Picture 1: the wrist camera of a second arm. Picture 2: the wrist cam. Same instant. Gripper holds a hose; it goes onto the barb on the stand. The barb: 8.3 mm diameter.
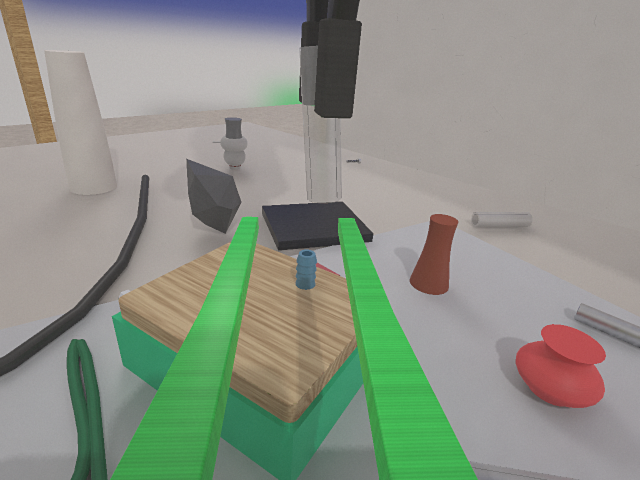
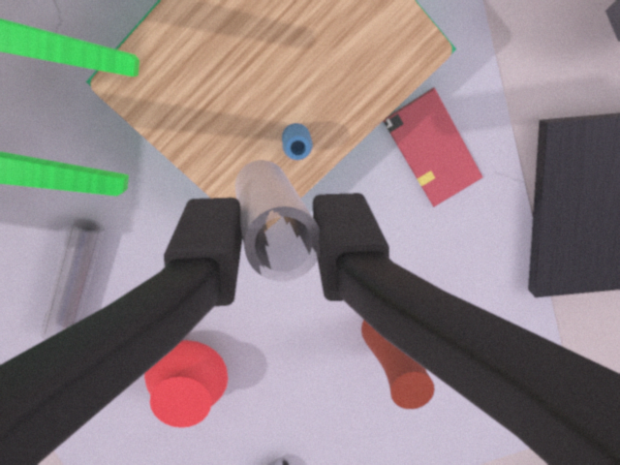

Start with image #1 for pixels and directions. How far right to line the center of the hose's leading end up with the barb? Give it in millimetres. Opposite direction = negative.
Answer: -4.9
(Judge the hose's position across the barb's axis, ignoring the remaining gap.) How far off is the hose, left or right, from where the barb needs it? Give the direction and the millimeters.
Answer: 4.9 mm right
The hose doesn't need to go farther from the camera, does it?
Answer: Yes, it does.
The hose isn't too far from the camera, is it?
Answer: No, it isn't.
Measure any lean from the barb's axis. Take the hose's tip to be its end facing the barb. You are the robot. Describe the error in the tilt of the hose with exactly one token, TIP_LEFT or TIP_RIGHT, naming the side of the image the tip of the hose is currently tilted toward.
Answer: TIP_RIGHT
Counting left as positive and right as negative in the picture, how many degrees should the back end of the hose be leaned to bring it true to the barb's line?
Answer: -6°
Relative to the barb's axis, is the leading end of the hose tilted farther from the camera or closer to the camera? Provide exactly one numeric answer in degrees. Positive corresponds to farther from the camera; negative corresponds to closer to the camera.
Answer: -4
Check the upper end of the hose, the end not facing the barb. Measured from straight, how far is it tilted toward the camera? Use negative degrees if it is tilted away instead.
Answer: -4°
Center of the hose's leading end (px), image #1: (324, 198)
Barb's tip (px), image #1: (307, 253)
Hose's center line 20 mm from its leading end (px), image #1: (322, 137)
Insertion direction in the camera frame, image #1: [-0.07, 0.89, 0.46]
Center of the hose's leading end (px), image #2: (261, 185)
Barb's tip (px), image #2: (298, 148)
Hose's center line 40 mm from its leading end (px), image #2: (279, 234)
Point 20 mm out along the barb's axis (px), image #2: (301, 166)
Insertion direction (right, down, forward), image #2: [-0.06, -0.35, 0.93]
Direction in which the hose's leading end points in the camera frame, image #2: [-0.15, -0.27, 0.95]
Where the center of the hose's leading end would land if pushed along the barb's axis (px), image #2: (263, 158)
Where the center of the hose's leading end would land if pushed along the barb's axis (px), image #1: (319, 265)
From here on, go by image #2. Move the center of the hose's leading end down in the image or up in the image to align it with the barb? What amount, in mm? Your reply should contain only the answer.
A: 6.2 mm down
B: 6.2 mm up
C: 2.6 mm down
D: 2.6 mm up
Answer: D
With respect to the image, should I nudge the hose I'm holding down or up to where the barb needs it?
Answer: up
